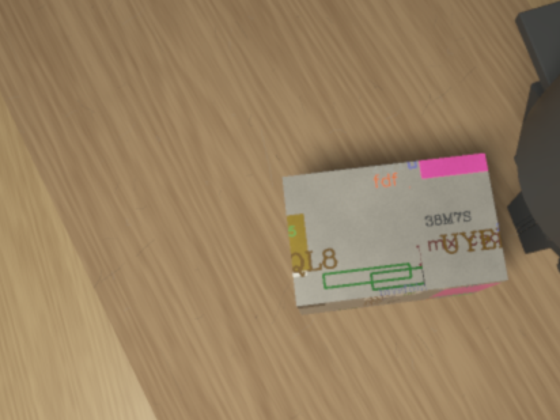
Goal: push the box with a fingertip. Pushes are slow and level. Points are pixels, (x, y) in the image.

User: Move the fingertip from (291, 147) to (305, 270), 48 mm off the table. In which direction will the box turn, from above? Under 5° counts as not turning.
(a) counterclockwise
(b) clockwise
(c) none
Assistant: a
